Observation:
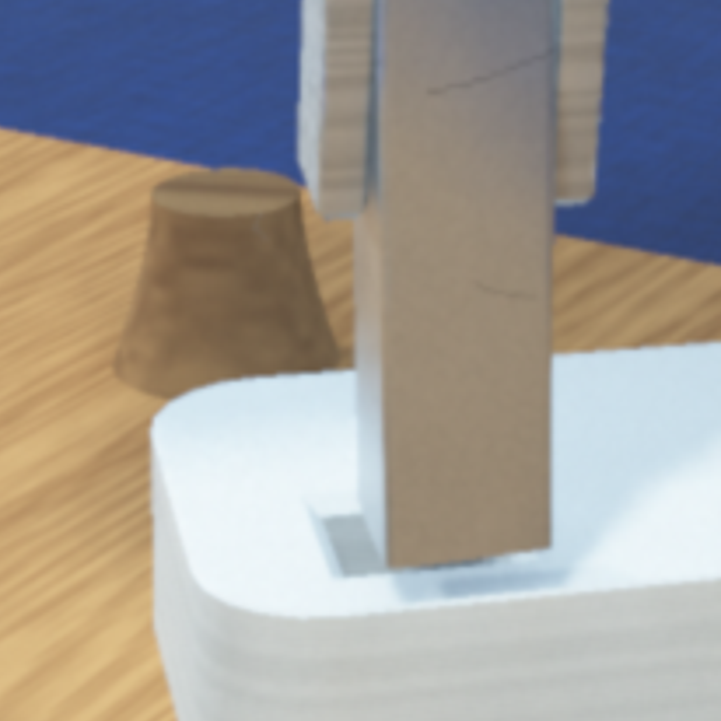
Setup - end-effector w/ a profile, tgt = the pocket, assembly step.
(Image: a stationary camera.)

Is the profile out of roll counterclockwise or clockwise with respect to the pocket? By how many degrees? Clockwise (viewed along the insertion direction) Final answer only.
counterclockwise, 0.4 degrees

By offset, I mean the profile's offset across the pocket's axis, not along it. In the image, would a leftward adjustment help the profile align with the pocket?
Yes

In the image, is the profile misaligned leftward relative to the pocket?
No

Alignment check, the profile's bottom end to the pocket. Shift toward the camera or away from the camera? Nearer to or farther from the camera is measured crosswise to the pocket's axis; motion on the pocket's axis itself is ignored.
away

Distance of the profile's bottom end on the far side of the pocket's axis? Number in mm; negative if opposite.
-10

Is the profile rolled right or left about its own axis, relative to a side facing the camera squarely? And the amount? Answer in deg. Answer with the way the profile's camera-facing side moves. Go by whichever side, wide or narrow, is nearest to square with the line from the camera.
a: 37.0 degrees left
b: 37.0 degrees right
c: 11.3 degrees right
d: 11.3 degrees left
c

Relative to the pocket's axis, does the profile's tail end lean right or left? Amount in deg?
left, 1.1 degrees

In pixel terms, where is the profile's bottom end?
(453, 522)

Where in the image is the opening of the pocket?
(417, 526)

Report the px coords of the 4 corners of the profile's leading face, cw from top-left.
(355, 495), (518, 476), (555, 549), (385, 570)

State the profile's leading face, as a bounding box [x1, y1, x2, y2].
[355, 476, 555, 570]

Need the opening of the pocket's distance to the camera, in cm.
31.8 cm

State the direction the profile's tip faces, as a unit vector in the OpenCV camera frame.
[-0.04, 0.96, 0.29]

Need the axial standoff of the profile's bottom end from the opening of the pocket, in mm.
5 mm

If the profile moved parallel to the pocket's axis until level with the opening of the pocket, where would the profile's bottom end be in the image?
(453, 572)

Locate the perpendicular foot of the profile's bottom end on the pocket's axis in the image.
(418, 477)
